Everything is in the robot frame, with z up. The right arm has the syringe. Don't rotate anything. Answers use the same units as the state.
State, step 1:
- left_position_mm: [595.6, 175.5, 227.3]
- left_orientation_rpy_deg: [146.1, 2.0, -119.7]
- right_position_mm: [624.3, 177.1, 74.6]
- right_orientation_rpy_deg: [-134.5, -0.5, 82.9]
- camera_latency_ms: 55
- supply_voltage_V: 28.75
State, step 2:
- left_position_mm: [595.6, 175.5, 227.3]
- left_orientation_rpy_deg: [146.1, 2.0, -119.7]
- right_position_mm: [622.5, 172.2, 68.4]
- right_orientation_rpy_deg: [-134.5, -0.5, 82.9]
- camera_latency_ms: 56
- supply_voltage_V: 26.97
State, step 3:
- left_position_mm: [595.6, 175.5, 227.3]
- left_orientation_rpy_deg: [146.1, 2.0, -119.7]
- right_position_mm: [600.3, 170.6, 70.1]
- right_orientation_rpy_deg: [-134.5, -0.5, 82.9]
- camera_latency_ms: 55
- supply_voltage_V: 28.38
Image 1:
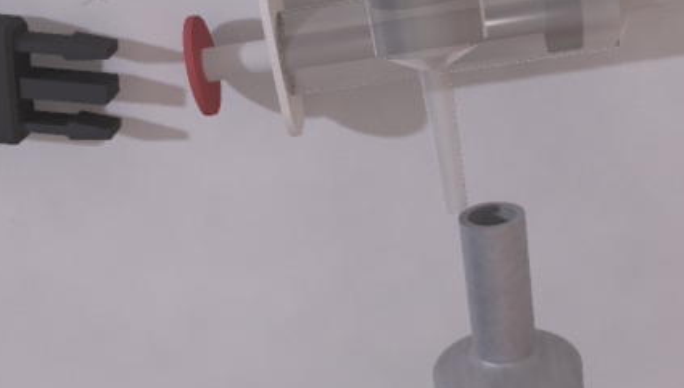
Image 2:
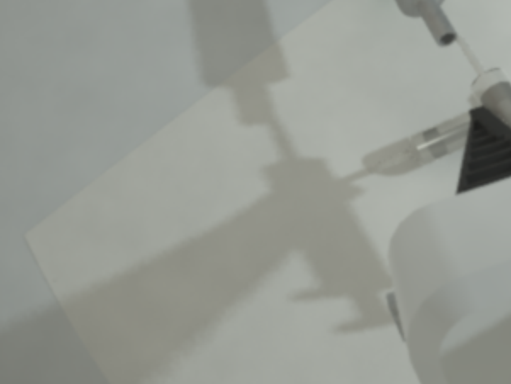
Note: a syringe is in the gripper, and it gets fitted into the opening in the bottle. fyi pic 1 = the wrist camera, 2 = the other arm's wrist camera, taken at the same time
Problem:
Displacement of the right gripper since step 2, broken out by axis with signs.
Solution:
[-22.2, -1.6, 1.7]
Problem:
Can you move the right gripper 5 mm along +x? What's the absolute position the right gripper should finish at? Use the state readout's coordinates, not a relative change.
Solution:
[605.3, 170.6, 70.1]
